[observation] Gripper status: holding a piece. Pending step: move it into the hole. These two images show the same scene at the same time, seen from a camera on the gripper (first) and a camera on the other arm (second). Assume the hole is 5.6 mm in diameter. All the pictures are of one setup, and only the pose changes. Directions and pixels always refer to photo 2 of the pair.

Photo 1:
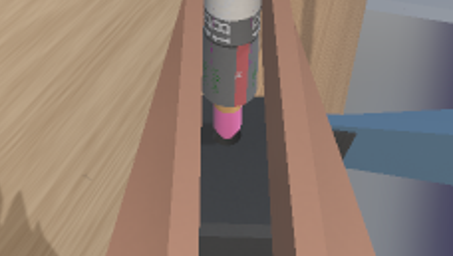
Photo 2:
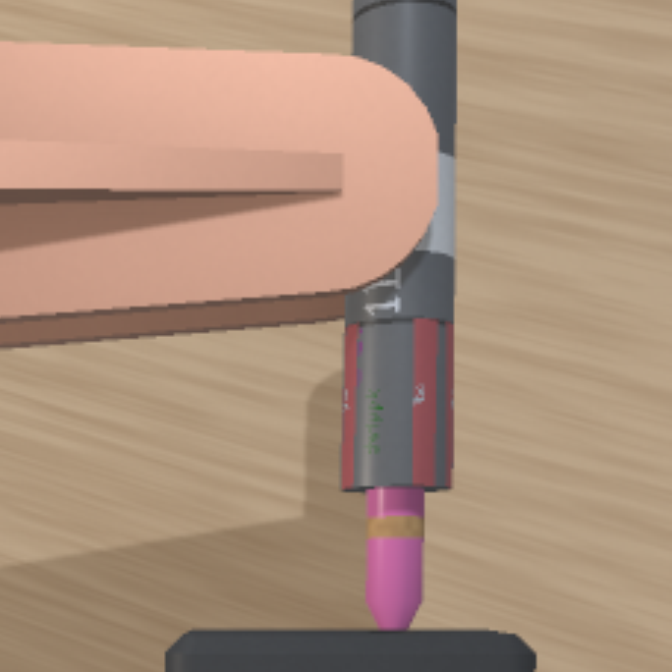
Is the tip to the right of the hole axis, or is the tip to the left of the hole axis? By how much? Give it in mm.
0.0 mm

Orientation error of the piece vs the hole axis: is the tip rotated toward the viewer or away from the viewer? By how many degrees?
0 deg

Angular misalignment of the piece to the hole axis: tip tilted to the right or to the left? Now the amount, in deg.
0 deg

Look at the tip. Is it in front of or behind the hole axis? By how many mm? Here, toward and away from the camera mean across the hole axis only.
0.0 mm

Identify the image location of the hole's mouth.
(393, 630)

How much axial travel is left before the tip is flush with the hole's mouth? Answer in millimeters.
0.1 mm

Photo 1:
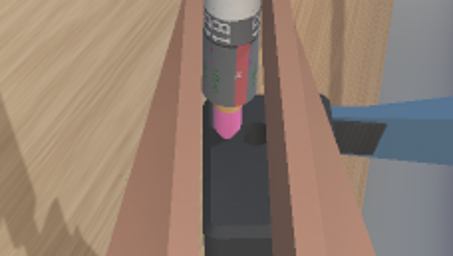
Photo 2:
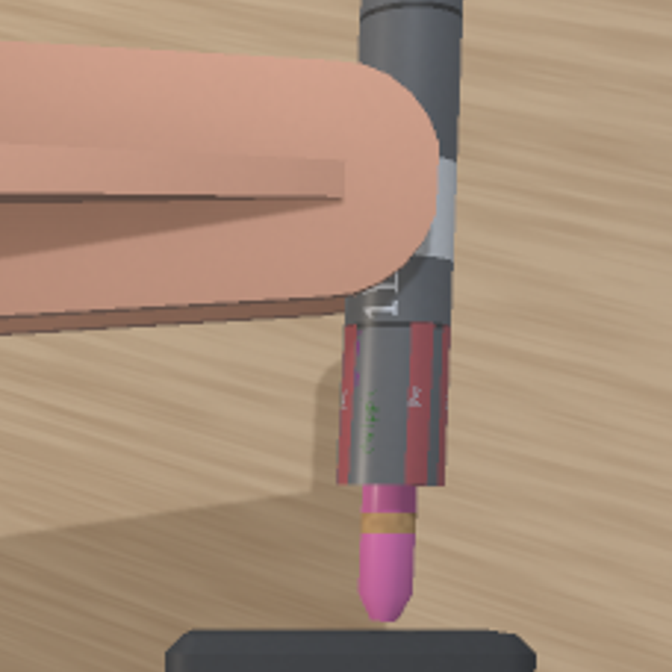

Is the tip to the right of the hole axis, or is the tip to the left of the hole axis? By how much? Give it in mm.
left, 0.9 mm

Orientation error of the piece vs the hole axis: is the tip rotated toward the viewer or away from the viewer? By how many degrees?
away, 4 deg

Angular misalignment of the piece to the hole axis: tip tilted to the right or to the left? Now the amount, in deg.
left, 2 deg

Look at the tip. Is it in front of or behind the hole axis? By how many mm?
behind, 5.4 mm

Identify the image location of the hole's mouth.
(393, 630)

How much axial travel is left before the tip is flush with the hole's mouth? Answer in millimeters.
0.9 mm

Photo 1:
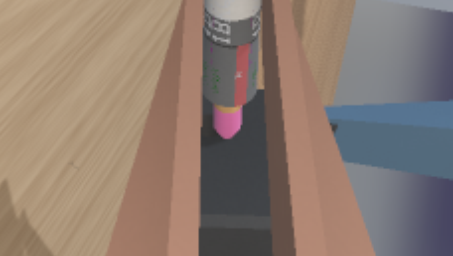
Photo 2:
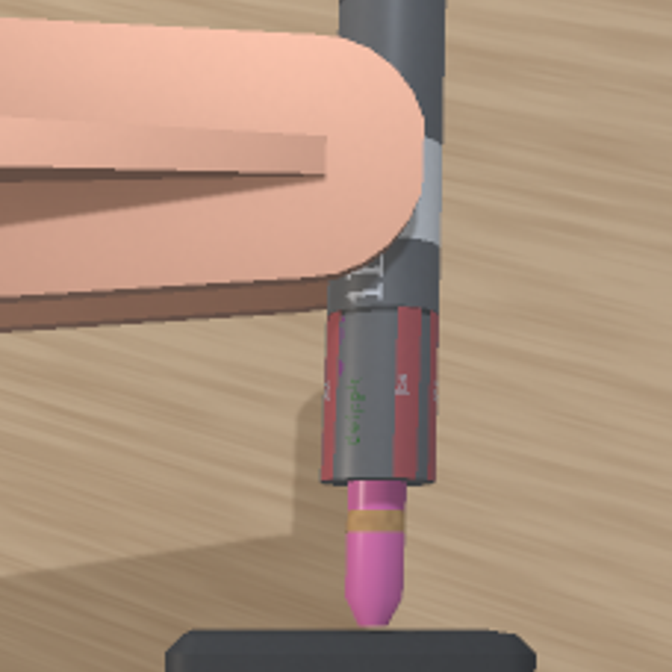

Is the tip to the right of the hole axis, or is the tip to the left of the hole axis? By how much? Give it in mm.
left, 1.9 mm

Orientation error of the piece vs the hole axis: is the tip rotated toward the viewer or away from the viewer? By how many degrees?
toward, 1 deg

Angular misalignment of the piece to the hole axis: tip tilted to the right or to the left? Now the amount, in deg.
left, 1 deg

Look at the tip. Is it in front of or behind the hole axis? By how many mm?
in front, 3.5 mm

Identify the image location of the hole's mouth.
(393, 630)

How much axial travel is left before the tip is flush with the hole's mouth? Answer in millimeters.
0.6 mm

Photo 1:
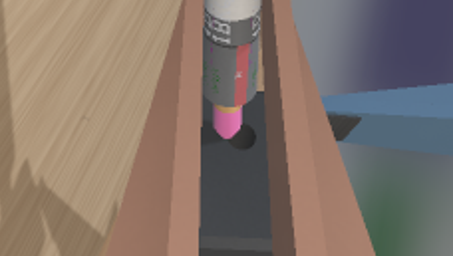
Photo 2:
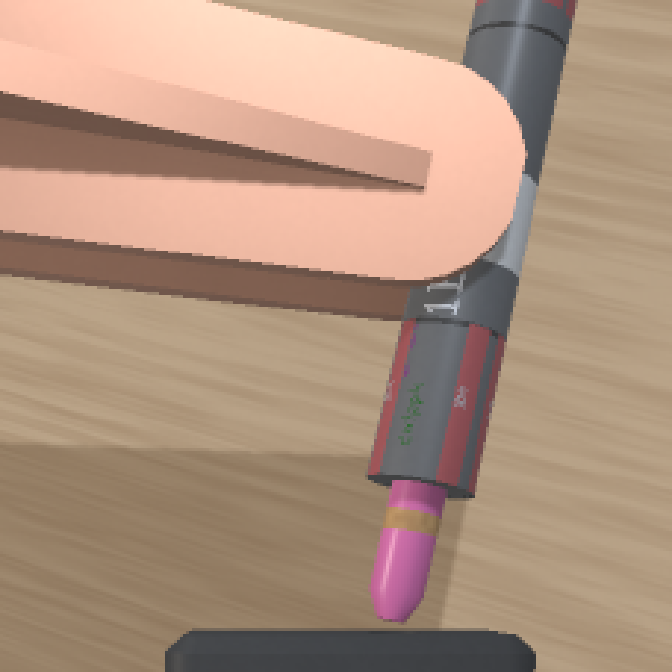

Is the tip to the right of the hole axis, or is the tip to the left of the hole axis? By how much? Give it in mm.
left, 0.3 mm

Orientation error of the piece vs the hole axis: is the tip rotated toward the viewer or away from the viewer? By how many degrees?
toward, 5 deg

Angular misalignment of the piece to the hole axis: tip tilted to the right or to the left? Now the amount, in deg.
left, 11 deg

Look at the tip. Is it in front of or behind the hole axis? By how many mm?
behind, 2.9 mm

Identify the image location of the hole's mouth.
(393, 630)

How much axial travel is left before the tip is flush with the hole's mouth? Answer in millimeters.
0.9 mm

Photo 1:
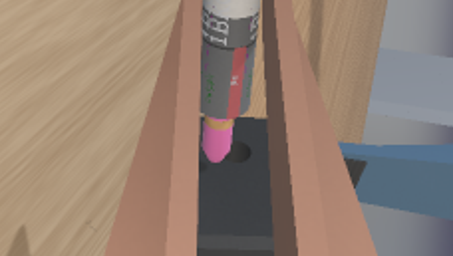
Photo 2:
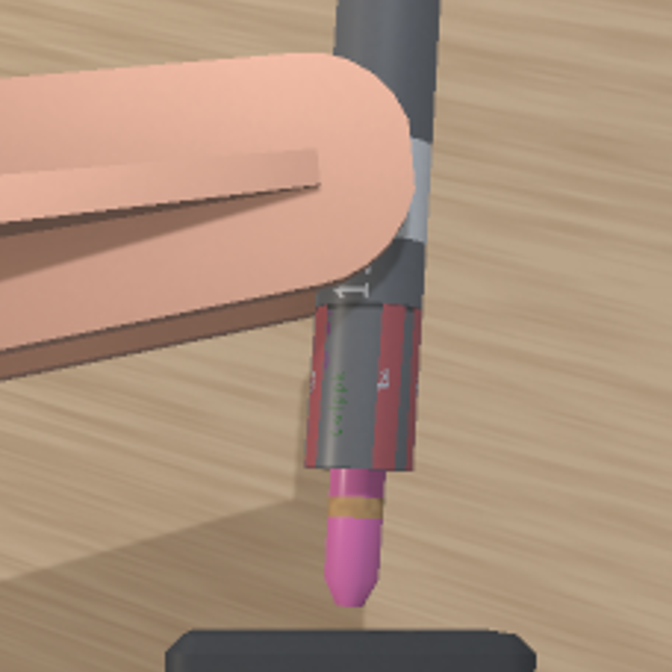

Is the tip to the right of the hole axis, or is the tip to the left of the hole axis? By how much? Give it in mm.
left, 4.2 mm

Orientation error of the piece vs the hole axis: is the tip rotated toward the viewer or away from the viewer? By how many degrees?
away, 3 deg

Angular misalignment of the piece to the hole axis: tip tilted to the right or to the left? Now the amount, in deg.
left, 3 deg

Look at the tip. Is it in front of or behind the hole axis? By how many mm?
behind, 3.7 mm

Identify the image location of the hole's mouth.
(393, 630)

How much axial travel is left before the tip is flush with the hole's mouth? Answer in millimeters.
2.3 mm

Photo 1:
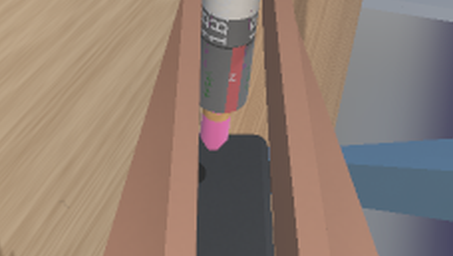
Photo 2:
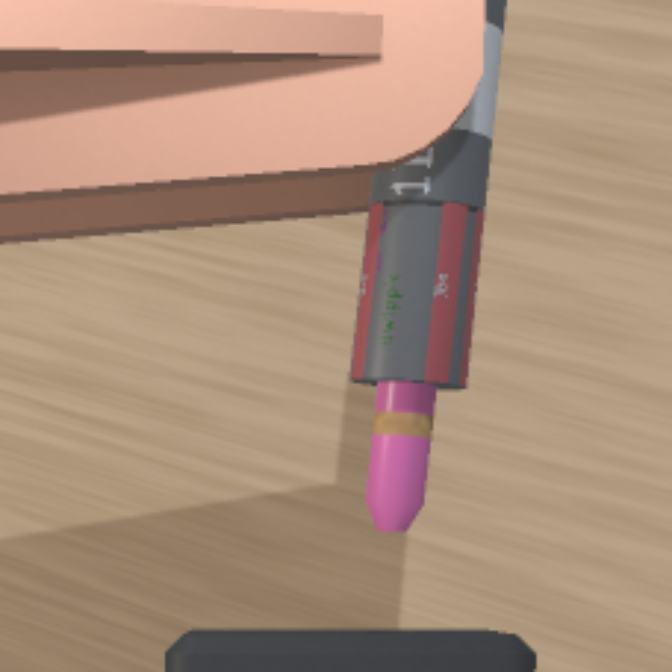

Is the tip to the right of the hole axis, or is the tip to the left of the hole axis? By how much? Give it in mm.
left, 0.4 mm

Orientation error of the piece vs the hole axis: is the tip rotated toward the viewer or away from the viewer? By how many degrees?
away, 4 deg

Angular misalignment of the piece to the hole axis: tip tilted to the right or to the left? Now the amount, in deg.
left, 5 deg

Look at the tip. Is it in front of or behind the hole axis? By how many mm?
in front, 3.8 mm

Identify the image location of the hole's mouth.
(393, 630)

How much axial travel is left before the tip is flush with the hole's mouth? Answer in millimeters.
9.0 mm
